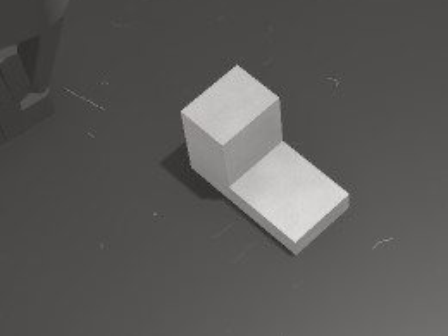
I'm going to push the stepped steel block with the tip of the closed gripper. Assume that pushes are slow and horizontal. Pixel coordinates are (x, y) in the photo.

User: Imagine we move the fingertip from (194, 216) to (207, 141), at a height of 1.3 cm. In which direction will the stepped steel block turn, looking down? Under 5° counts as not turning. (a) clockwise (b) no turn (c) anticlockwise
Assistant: a
